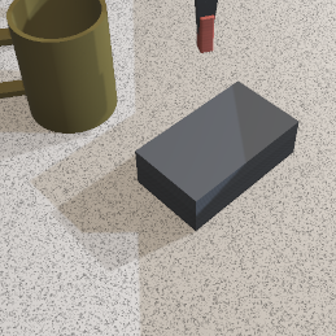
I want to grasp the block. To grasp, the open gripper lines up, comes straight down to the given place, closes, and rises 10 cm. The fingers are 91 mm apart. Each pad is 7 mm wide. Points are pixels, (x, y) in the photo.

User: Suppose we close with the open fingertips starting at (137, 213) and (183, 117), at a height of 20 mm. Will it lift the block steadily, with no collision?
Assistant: No
